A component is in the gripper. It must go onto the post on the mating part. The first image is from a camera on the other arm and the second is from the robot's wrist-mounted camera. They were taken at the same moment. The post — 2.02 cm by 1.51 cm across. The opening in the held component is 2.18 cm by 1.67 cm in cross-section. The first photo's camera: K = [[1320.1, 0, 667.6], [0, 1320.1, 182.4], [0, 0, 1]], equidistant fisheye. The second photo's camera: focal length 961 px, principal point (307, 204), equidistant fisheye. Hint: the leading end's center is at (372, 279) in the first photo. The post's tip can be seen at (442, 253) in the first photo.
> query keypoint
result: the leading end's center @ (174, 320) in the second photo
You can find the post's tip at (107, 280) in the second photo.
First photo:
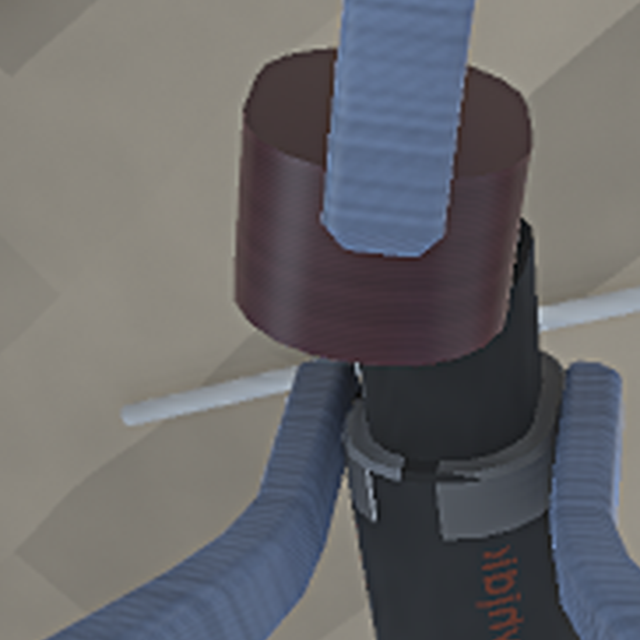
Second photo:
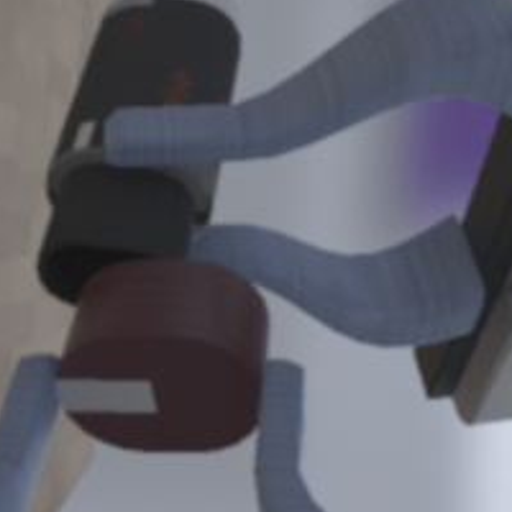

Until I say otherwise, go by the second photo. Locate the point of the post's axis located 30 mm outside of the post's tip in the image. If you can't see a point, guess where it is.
(62, 475)
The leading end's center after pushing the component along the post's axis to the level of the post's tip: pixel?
(176, 307)
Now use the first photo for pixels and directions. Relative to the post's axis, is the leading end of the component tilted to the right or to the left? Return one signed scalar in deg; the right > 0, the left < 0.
-11
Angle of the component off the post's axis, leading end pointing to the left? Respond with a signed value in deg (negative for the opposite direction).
+11
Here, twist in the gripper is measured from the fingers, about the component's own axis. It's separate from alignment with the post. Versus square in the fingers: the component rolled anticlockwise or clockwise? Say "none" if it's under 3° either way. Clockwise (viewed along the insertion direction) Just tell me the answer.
none
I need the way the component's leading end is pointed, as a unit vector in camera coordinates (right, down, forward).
[-0.18, 0.91, 0.38]
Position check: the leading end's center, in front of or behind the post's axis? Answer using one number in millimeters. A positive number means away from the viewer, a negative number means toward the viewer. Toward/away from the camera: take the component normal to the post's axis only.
-8.3
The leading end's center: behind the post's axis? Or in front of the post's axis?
in front
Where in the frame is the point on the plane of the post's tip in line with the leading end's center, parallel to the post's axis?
(375, 304)
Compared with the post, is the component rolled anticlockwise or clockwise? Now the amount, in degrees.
anticlockwise, 11°
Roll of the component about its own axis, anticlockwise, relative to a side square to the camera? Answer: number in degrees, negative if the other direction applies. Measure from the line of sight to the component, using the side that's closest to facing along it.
0
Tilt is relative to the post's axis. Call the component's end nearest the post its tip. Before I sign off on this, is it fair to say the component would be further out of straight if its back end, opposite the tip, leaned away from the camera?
No
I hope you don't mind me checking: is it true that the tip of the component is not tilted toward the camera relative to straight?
Yes
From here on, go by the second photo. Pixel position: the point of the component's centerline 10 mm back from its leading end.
(163, 371)
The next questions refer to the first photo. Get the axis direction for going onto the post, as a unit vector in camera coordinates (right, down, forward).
[0.01, 0.93, 0.38]
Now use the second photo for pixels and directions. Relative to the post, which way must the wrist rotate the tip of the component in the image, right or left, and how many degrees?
Left, 2 degrees
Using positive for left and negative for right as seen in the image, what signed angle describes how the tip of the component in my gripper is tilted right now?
-2°
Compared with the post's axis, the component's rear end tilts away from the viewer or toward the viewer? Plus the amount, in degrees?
toward, 11°
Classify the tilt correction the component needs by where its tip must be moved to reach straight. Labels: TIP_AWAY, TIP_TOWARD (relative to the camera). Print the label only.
TIP_TOWARD
